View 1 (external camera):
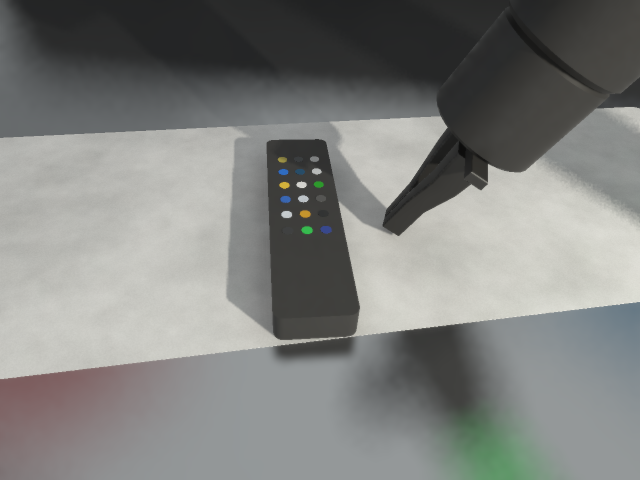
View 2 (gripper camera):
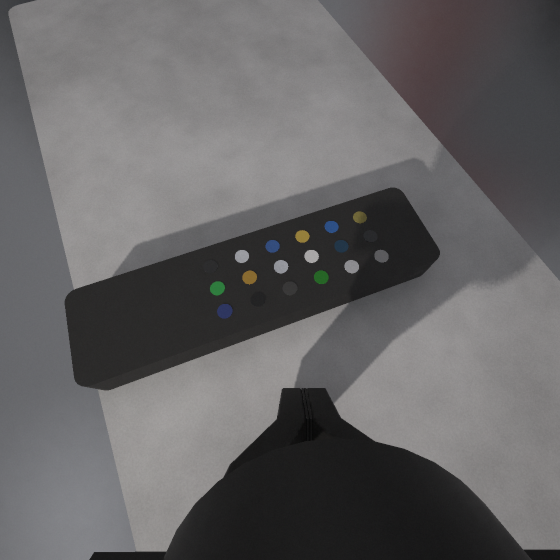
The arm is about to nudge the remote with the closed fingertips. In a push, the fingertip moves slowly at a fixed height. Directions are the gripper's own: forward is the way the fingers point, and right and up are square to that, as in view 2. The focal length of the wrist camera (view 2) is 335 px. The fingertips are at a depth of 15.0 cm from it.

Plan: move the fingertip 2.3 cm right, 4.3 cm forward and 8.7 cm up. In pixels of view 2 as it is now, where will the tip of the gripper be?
(338, 218)

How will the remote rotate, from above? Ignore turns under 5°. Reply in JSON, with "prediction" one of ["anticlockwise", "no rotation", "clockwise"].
{"prediction": "anticlockwise"}
